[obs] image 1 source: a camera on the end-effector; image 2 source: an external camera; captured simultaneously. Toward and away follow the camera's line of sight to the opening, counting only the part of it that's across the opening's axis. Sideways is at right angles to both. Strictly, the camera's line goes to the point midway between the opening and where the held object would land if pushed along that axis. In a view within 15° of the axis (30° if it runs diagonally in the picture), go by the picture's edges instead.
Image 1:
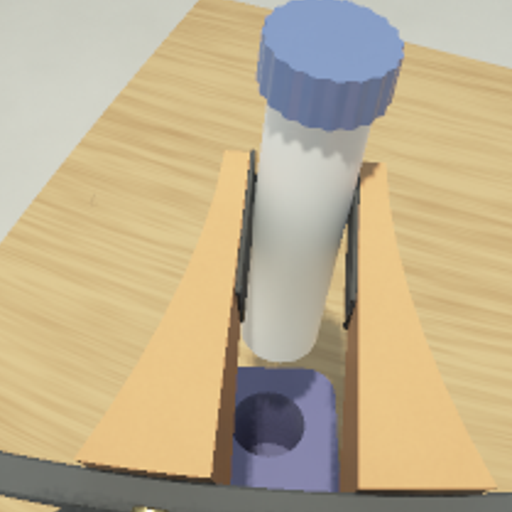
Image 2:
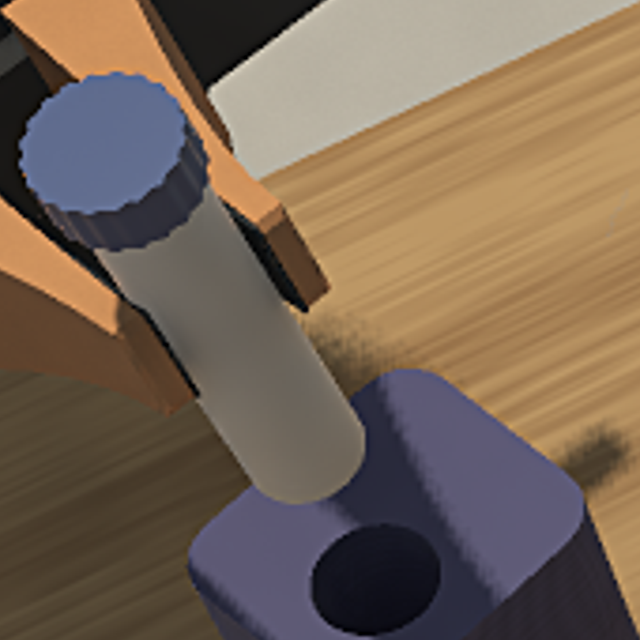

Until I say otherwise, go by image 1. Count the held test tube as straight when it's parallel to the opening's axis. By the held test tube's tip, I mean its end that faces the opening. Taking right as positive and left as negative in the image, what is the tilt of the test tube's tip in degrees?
-4°
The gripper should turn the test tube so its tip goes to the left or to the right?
So the tip goes to the right.
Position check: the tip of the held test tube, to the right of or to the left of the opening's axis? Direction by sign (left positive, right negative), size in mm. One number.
-2.1
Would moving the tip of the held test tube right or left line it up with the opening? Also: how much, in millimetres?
2.1 mm left
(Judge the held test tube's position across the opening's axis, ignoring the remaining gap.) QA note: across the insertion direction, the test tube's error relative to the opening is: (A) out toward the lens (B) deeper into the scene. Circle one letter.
B
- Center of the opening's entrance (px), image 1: (267, 423)
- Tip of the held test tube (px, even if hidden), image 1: (278, 331)
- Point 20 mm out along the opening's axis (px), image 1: (267, 387)
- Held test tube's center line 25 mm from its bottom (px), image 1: (291, 261)
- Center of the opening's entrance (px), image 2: (375, 579)
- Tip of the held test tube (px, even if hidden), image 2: (308, 454)
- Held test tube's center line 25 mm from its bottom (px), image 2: (245, 359)
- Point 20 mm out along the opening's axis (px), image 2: (338, 504)
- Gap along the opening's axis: 38.8 mm
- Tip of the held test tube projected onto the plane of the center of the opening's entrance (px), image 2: (381, 603)
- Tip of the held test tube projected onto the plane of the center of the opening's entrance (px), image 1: (276, 411)
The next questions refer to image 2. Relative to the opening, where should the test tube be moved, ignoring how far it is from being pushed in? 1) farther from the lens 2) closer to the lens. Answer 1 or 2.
1
